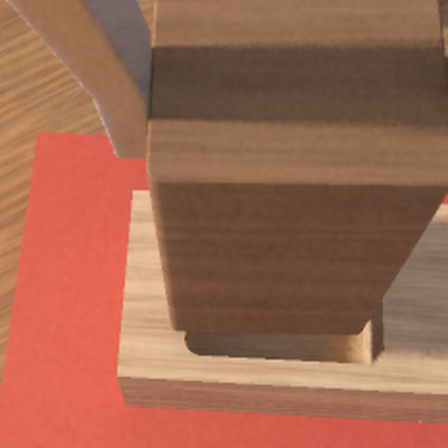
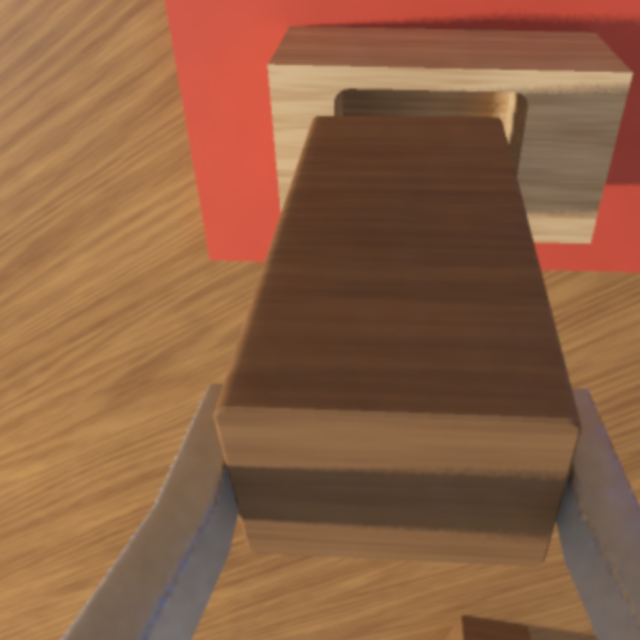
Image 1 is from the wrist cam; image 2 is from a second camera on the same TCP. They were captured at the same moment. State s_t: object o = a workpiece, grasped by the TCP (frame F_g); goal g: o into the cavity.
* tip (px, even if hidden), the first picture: [265, 264]
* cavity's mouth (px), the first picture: [284, 285]
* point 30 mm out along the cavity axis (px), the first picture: [298, 238]
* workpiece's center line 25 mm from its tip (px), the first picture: [272, 224]
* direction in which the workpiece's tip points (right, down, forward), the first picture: [0.03, 0.40, 0.91]
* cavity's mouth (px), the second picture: [427, 159]
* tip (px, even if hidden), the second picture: [405, 179]
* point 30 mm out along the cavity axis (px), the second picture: [432, 222]
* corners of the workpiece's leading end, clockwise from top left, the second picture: [313, 116], [501, 118], [488, 235], [322, 232]
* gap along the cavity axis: 12.1 mm
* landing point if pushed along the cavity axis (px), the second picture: [405, 156]
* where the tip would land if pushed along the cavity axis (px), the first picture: [261, 281]

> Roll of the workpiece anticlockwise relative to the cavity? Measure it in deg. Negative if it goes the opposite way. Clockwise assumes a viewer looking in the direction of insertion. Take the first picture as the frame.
1

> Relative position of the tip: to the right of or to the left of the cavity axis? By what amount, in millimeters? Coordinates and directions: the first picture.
5.5 mm left

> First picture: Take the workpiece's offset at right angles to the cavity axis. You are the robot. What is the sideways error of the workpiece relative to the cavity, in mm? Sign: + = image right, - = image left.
-5.5 mm

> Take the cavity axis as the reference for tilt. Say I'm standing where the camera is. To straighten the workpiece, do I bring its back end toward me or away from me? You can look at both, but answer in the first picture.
Away

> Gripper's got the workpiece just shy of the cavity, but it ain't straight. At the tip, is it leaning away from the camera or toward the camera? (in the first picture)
Away

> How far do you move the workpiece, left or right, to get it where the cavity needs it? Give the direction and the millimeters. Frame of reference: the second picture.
5.4 mm right
